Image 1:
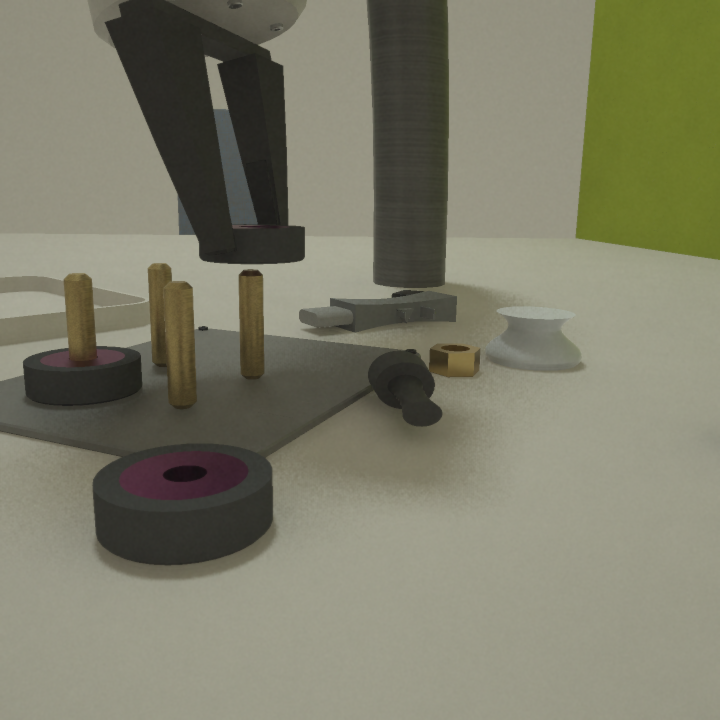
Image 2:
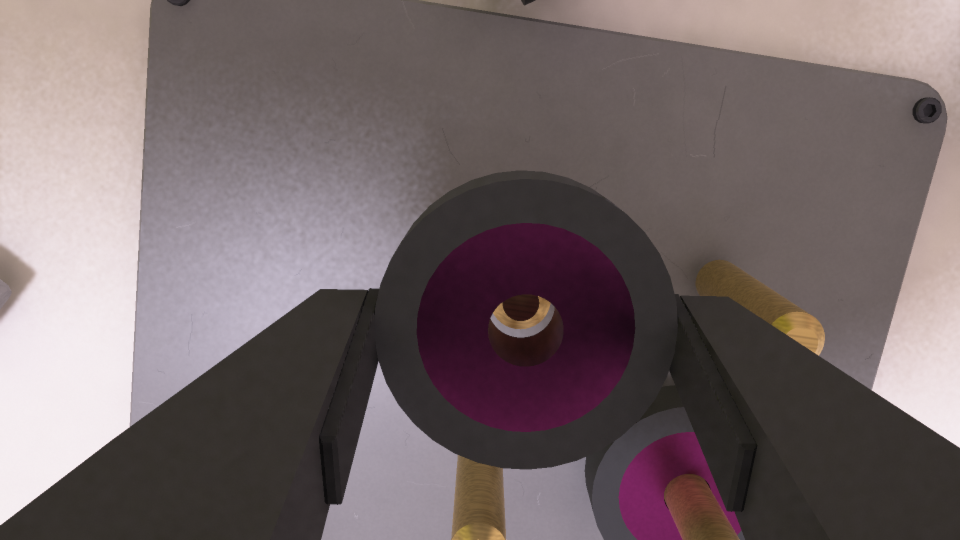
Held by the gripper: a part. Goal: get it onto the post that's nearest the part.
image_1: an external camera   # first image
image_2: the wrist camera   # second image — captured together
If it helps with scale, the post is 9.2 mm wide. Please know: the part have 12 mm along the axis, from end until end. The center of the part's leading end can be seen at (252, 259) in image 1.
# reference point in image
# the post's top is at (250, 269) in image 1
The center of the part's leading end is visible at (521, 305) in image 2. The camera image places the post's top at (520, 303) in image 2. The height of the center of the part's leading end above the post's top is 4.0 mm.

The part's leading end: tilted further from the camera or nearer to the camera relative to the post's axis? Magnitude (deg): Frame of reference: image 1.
0°

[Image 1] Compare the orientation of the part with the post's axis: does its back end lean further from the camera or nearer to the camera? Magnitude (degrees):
0°

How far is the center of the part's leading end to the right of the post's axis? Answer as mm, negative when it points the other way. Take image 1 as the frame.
0.8

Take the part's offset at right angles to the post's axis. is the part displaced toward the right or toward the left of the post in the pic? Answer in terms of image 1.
toward the right

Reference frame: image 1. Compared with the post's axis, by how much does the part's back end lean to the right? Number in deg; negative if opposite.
0

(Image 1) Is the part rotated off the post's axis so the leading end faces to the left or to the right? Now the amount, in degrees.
0°
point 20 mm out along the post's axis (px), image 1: (249, 215)
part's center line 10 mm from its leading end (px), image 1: (252, 232)
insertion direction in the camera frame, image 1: [-0.02, 0.97, 0.22]
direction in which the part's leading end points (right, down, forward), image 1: [-0.01, 0.97, 0.22]
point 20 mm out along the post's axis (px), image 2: (528, 346)
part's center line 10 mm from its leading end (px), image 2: (524, 326)
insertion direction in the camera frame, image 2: [0.00, -0.22, 0.98]
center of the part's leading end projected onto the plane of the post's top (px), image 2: (519, 298)
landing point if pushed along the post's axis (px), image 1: (252, 270)
